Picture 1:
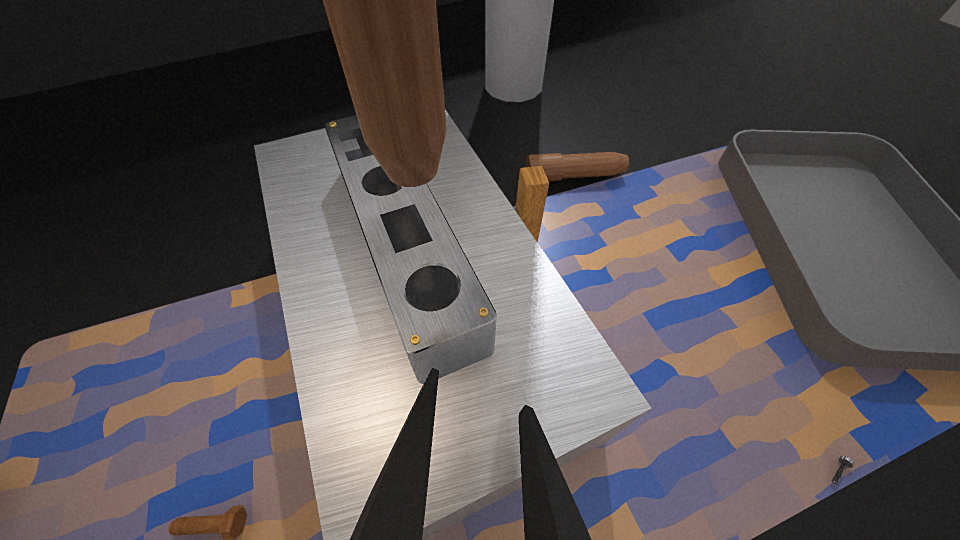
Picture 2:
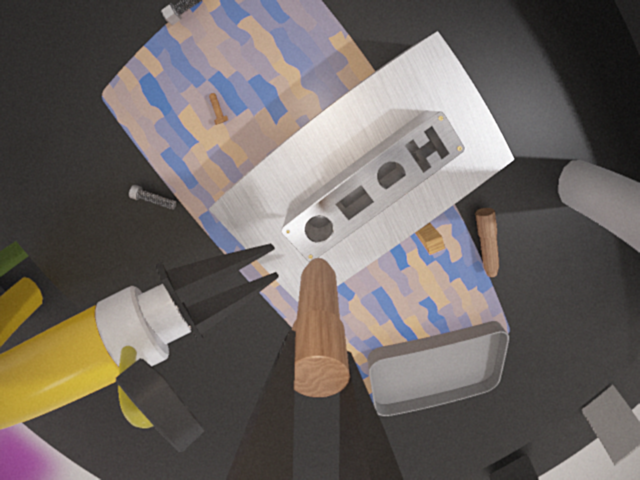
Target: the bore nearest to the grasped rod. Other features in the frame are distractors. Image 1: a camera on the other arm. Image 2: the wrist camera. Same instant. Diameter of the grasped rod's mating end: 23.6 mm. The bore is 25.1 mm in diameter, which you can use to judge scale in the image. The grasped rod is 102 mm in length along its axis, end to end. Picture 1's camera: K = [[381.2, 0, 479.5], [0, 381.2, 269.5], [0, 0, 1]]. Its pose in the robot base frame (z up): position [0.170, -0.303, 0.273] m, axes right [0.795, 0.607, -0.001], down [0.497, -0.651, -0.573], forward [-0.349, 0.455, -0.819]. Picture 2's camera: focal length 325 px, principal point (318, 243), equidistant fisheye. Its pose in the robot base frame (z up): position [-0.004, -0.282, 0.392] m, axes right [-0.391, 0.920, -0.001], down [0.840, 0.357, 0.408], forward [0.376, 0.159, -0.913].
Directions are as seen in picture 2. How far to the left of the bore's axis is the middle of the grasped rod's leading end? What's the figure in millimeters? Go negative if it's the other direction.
0.4

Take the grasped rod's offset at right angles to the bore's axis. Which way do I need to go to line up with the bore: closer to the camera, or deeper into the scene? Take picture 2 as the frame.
Closer to the camera.

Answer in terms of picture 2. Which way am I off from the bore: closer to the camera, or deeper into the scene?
Deeper into the scene.
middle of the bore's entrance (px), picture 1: (431, 285)
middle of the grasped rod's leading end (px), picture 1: (412, 169)
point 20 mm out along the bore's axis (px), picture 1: (426, 260)
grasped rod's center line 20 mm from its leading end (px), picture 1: (401, 111)
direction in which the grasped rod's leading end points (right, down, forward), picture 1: [0.00, 0.57, 0.82]
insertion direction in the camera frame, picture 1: [0.00, 0.57, 0.82]
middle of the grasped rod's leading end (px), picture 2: (318, 267)
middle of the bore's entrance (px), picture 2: (319, 229)
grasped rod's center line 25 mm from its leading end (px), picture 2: (318, 286)
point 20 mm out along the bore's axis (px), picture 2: (319, 238)
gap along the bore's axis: 69.2 mm
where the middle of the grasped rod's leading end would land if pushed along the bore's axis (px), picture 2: (318, 230)
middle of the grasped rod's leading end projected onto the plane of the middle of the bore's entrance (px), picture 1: (434, 287)
